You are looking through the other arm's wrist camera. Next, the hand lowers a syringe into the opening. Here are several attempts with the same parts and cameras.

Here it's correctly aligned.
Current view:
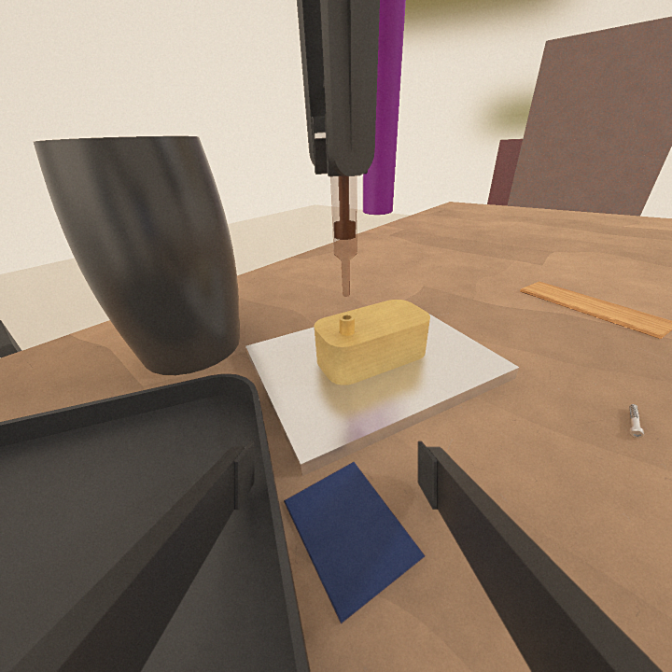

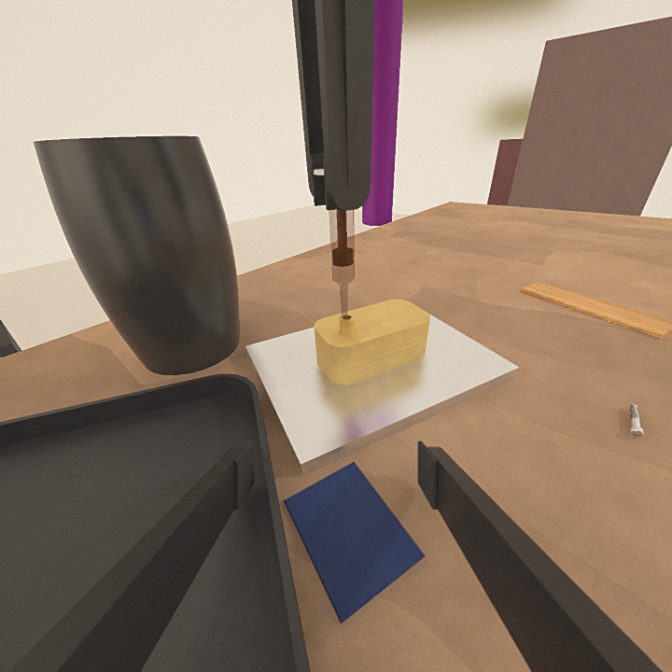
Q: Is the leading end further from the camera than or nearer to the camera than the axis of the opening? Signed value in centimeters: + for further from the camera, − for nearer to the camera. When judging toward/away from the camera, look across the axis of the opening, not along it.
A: 0.0
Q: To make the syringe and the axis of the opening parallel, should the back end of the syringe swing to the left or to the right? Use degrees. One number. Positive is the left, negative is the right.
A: 0
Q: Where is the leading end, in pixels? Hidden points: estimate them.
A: [344, 317]
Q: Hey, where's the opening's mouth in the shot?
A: [346, 317]
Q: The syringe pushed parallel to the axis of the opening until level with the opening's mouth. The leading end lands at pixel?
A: [344, 317]
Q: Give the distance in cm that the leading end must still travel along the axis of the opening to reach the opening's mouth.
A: 0.0 cm

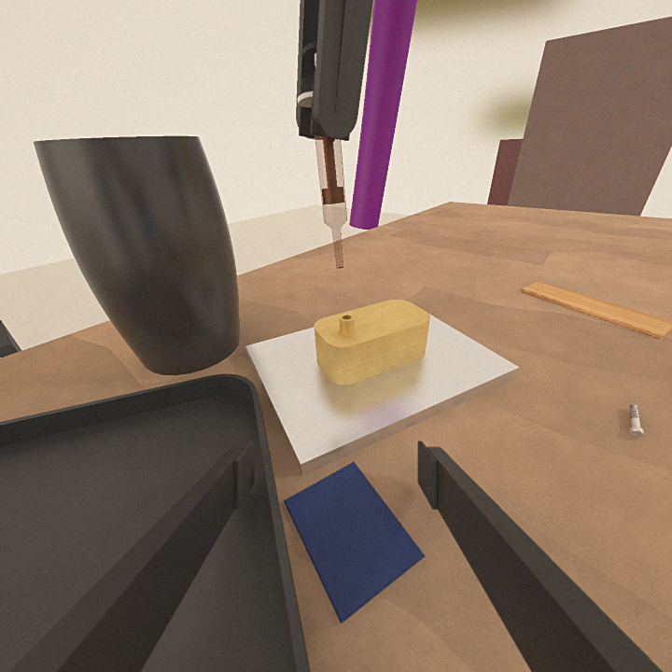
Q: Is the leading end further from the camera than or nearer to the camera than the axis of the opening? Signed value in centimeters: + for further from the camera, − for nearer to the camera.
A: 0.2
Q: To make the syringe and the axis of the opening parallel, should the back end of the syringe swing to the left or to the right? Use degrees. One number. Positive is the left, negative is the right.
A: -4
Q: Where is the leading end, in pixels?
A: [340, 267]
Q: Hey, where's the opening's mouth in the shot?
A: [346, 317]
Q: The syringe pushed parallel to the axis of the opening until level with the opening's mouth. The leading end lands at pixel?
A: [341, 315]
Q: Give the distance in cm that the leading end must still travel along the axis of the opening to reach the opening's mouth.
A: 2.5 cm

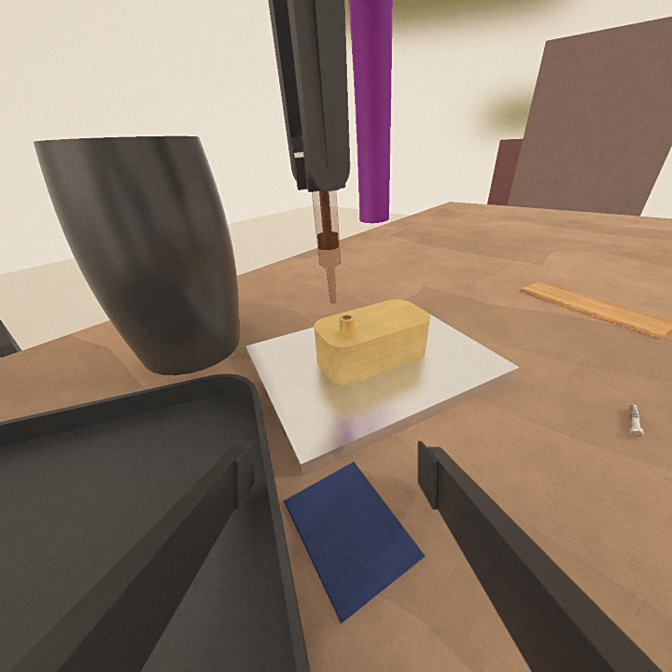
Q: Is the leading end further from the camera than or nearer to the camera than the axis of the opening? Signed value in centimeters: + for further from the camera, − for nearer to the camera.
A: 0.4
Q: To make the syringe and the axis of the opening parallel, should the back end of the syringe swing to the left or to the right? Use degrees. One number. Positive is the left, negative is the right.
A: -2
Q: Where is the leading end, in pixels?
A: [333, 302]
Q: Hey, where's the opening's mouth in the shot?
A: [346, 317]
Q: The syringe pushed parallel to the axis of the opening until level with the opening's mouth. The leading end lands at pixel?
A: [333, 313]
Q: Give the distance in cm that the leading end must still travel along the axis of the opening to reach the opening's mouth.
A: 0.7 cm

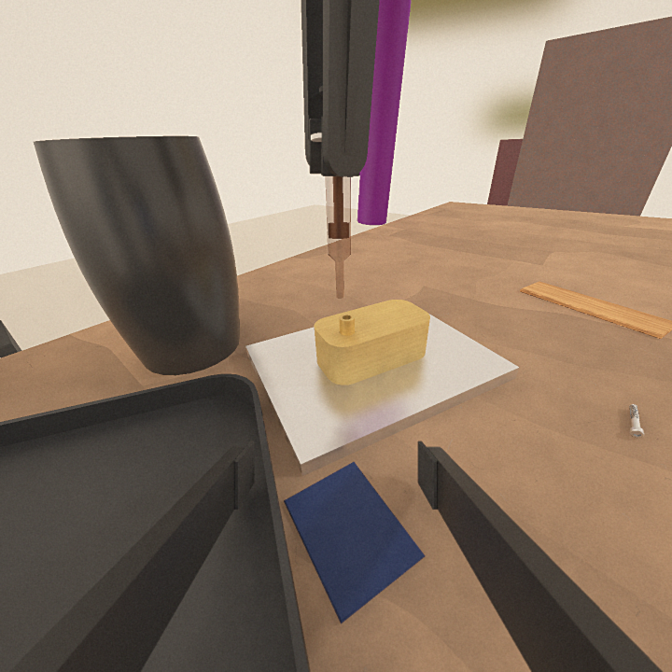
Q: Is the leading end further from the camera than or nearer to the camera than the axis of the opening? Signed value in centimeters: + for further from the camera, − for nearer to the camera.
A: -0.2
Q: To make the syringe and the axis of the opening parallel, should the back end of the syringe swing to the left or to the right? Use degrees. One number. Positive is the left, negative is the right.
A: 1
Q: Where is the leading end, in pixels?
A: [340, 297]
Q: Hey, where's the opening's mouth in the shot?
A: [346, 317]
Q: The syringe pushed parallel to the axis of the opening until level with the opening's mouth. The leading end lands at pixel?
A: [340, 319]
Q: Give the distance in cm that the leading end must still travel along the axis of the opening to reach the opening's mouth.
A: 1.2 cm

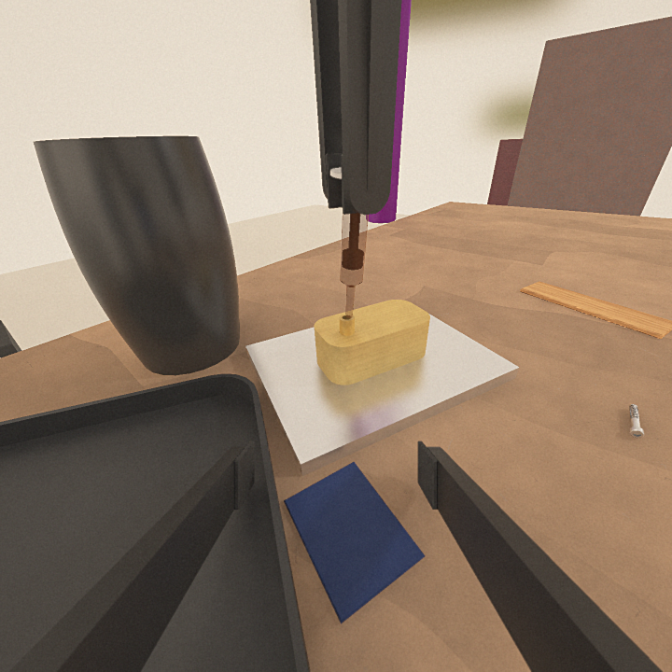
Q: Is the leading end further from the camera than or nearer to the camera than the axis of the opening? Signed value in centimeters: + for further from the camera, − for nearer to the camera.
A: 0.0
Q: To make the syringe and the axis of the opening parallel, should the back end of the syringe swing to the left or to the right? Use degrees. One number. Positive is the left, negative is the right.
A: 4
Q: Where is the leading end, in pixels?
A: [349, 316]
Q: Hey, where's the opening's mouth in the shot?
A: [346, 317]
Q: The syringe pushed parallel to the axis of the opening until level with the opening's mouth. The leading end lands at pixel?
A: [349, 317]
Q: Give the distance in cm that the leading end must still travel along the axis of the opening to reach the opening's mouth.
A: 0.1 cm

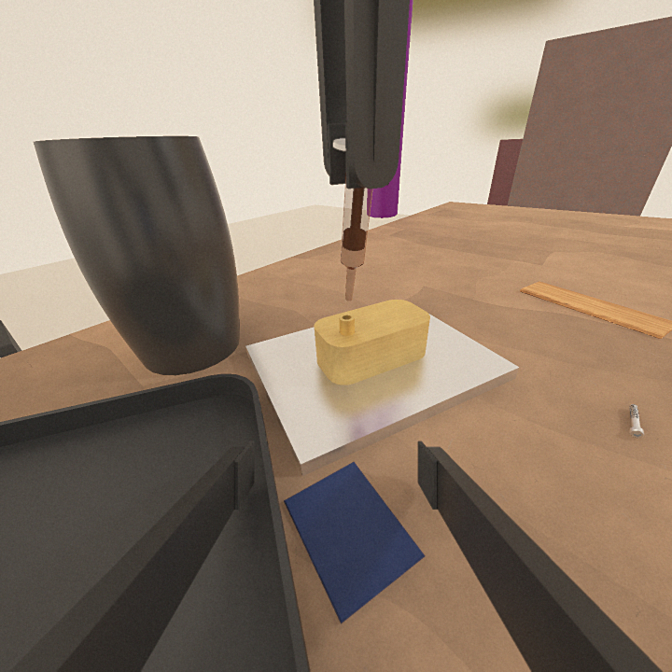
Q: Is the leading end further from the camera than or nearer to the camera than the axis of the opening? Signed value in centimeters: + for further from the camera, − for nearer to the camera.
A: -0.1
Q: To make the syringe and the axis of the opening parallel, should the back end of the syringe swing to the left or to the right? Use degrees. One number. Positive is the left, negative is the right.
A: 5
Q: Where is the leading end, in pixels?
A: [348, 299]
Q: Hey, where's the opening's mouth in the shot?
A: [346, 317]
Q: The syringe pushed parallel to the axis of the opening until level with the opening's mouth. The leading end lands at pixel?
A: [349, 317]
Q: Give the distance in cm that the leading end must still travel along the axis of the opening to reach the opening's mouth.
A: 1.0 cm
